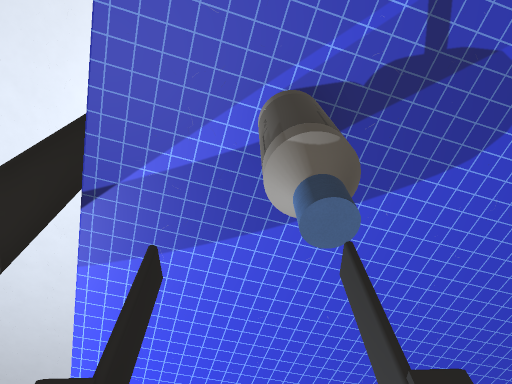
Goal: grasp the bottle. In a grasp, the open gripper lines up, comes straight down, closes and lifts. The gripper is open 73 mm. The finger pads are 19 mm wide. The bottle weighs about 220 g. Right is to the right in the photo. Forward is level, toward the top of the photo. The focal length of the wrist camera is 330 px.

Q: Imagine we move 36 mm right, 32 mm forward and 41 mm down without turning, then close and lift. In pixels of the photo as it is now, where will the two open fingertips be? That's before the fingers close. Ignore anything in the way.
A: (249, 149) and (404, 147)

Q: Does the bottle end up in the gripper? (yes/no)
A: no
